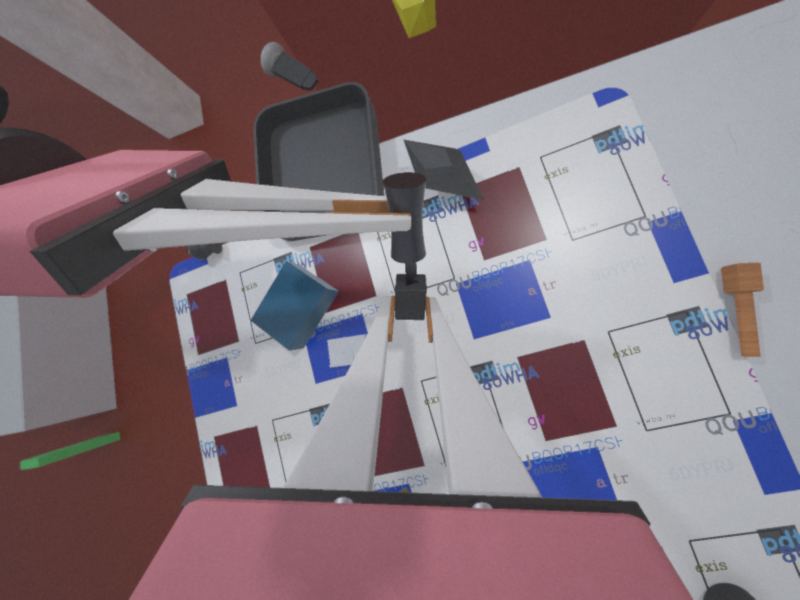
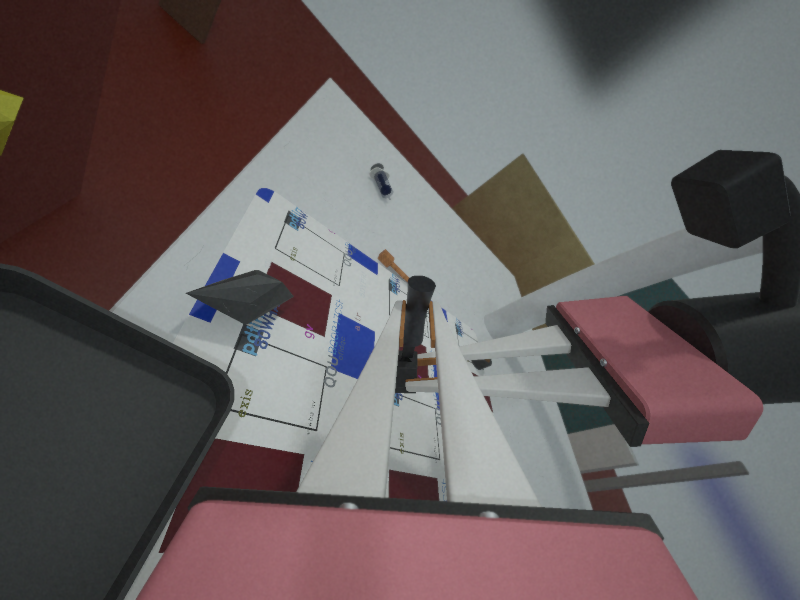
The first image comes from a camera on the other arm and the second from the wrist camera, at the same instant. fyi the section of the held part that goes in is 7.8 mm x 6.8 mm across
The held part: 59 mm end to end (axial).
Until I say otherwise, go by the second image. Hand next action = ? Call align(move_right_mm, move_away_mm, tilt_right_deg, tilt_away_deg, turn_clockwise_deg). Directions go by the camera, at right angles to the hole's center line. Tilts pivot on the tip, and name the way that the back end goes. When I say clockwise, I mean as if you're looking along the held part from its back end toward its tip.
align(-1.3, 1.1, -8, 4, 2)
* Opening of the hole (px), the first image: (411, 281)
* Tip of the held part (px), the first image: (409, 276)
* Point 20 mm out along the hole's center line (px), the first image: (412, 252)
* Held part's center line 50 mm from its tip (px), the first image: (405, 197)
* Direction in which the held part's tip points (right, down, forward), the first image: [0.06, 0.69, 0.72]
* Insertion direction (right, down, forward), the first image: [-0.01, 0.78, 0.63]
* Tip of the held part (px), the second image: (407, 355)
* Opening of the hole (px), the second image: (405, 358)
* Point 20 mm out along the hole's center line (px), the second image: (405, 335)
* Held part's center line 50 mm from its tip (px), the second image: (419, 295)
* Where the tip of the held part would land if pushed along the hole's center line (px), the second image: (406, 359)
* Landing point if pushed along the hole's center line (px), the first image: (409, 282)
